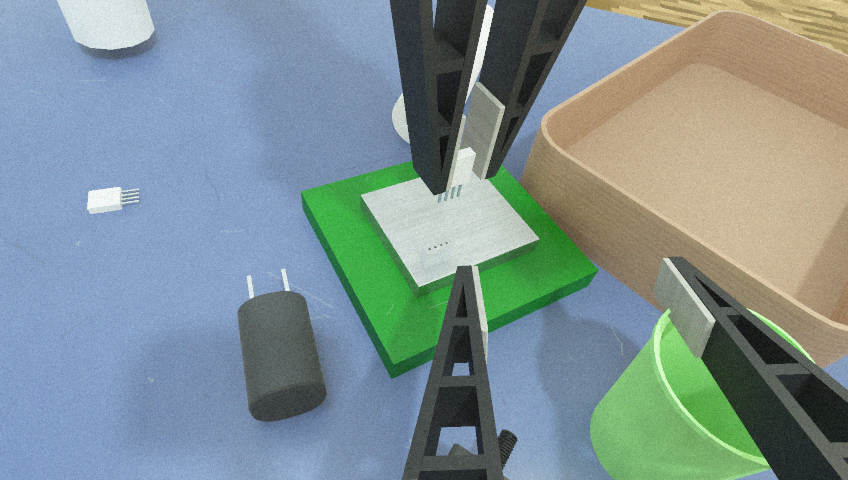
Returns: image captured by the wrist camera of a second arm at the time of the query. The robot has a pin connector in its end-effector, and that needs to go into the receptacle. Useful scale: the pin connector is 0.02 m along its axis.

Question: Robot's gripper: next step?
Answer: It's lined up and straight, so slide it straight in.
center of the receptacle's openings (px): (438,245)
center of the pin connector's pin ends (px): (448,199)
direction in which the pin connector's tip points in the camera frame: [-0.11, 0.64, 0.76]
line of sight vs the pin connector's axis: 46°
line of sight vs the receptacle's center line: 40°

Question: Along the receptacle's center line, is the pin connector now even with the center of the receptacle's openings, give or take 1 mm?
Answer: no
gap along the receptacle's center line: 25.2 mm
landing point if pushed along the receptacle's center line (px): (438,245)
